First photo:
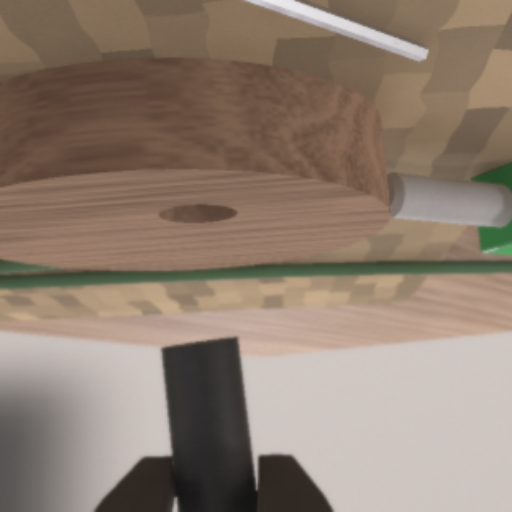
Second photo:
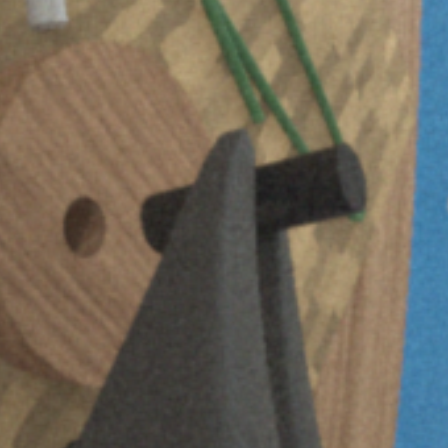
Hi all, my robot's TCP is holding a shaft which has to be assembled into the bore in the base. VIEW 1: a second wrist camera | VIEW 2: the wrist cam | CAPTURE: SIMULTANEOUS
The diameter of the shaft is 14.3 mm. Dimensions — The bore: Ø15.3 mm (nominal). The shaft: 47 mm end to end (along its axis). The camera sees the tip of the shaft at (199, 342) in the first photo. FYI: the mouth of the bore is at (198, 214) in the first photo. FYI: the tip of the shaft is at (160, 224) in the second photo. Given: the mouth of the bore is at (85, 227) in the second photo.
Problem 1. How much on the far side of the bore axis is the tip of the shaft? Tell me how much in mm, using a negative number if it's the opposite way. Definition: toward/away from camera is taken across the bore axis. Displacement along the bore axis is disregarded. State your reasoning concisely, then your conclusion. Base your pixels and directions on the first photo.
The first photo: tip at (199, 342), bore at (198, 214)
The second photo: tip at (160, 224), bore at (85, 227)
Let g be the gap along the axis, d the offset away from the first photo's camera, and s the offset to the right in the first photo
s ≈ 0.0 mm
In the first photo it looks 23.1 mm out along the axis: 0.97 g + 0.23 d = 23.1
In the second photo it looks -0.1 mm across the axis (down is positive): -0.6 d - 0.8 s = -0.1
Solving: g = 23.8 mm, d = 0.2 mm
=> 0.2

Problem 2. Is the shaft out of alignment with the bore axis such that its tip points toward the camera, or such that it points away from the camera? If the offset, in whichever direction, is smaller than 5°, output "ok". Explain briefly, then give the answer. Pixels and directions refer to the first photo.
If it were straight, the shaft would be seen about 84° from end-on
It's seen about 92° from end-on
Its back end leans 92 - 84 = 8° away from the camera, so its tip points toward the camera
=> Toward

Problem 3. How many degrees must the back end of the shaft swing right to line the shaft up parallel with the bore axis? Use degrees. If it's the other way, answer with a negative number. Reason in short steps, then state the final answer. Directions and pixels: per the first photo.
Tip at (199, 342)
20 mm back along its center line: (212, 459)
If it were straight, that would be at (201, 461)
The difference has a component of 11.8 px right
At about 5.69 px/mm, that's 11.8 / 5.69 = 2.1 mm
Its back end leans asin(2.1 / 20) = 6° that way, so its tip points left
=> -6

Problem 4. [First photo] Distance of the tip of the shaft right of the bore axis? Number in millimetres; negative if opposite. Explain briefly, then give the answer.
Tip at (199, 342), bore at (198, 214)
Gap along the axis ≈ 23.7 mm
Pushed straight in, it lands at (198, 214)
Its miss has a component of 0.0 px left
Scale that way ≈ 5.19 px/mm
Offset = 0.0 / 5.19 = 0.0 mm
=> 0.0
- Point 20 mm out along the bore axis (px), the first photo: (199, 321)
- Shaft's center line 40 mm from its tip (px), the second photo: (319, 185)
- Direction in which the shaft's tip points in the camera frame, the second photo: [-0.86, 0.24, 0.45]
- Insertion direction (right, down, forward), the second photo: [-0.86, 0.08, 0.51]
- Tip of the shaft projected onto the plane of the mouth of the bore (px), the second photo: (85, 226)

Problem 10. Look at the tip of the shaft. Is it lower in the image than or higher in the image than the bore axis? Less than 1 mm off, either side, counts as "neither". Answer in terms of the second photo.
neither
